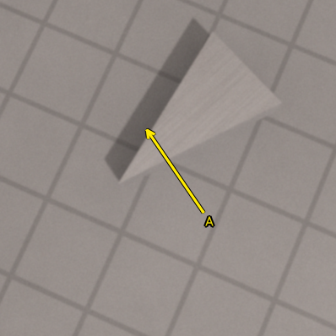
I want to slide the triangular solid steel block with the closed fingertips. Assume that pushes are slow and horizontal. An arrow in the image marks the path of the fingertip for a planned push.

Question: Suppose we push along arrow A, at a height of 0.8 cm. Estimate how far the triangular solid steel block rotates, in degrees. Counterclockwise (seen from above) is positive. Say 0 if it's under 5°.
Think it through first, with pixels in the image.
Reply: The push goes from [203, 211] to [147, 130].
In the image, it goes mostly up.
The center of mass is at [204, 109].
The push's line passes left of the center of mass.
Pushing up, left of the center of mass, turns it clockwise.
Answer: -33
